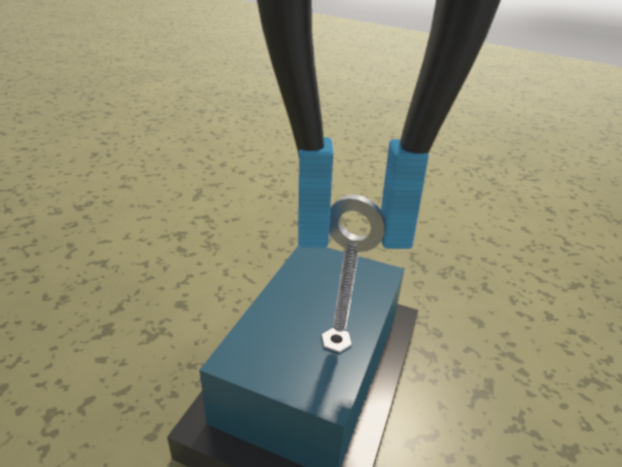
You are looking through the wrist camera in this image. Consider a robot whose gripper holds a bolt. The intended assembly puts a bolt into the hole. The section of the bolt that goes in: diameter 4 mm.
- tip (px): [339, 327]
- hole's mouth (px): [336, 338]
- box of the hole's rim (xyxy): [329, 333, 343, 343]
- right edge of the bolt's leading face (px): [345, 328]
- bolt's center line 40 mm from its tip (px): [357, 216]
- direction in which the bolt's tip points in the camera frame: [-0.09, 0.83, 0.55]
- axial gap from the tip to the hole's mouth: 0.0067 m
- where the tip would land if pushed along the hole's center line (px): [337, 343]
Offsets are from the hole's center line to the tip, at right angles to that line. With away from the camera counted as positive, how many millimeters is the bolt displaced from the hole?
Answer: -1.8 mm
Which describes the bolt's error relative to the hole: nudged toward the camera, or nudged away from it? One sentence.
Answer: It's nudged toward the camera.
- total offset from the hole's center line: 0.0019 m
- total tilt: 2°
